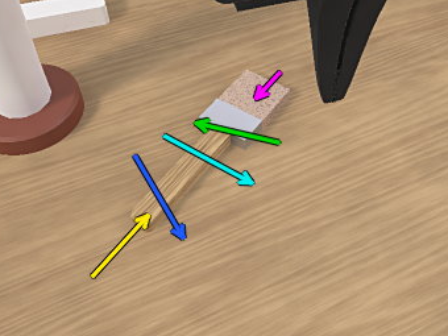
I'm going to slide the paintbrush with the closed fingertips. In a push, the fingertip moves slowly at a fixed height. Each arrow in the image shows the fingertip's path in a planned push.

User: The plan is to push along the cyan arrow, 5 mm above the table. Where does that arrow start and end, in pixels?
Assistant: From [165, 136] to [251, 182]

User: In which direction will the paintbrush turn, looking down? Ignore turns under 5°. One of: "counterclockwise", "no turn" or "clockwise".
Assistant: counterclockwise
